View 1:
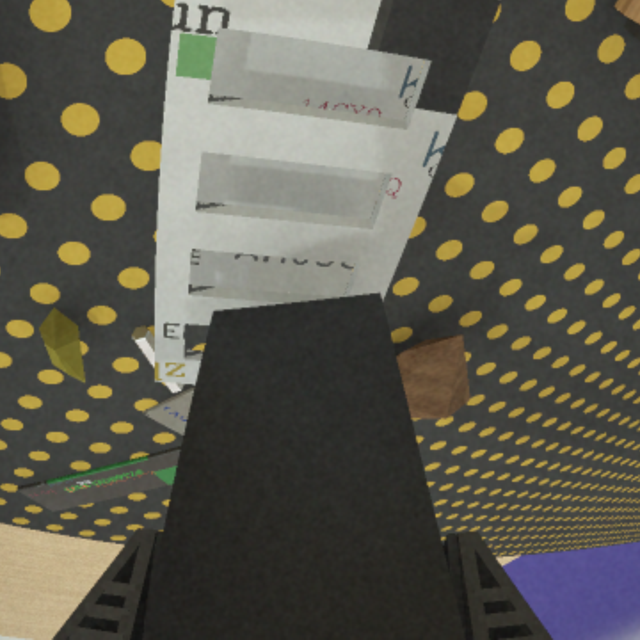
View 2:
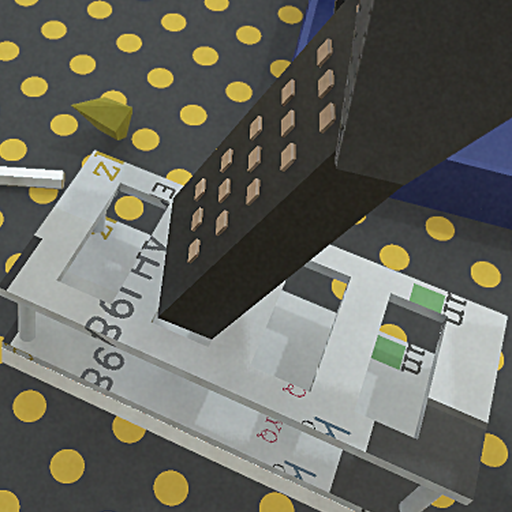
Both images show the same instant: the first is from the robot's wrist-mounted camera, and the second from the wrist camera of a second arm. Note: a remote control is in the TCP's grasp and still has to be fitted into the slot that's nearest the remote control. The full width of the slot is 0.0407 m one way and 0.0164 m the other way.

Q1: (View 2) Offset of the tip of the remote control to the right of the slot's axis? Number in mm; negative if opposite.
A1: -5.4

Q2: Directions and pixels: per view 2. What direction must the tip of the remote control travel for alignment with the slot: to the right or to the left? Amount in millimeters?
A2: 5.4 mm right

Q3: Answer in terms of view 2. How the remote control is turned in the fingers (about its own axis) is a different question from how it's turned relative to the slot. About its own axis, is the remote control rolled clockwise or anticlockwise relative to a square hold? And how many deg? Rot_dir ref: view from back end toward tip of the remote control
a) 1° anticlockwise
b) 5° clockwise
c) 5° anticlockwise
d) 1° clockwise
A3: c

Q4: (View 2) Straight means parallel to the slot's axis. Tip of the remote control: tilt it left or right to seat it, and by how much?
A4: Right by 21°

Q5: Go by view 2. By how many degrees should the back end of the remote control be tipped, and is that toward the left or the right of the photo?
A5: 21°, toward the left.

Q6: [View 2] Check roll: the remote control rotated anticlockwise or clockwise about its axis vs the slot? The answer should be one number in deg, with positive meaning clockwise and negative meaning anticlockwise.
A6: -17

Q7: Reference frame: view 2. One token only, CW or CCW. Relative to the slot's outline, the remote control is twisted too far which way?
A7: CCW

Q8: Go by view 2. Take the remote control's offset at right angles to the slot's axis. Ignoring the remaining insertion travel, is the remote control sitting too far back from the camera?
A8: No.
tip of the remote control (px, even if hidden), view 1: (300, 328)
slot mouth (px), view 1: (272, 280)
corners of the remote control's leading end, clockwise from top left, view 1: (218, 311), (376, 294), (380, 342), (228, 359)
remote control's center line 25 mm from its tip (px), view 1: (300, 389)
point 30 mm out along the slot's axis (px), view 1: (277, 382)
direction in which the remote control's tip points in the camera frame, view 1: [-0.08, -0.35, 0.93]
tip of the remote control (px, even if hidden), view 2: (189, 267)
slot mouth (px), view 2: (207, 278)
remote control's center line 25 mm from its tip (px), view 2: (243, 214)
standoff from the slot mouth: 11.0 mm
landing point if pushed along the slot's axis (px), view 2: (183, 290)
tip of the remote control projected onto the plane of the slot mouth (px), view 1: (297, 294)
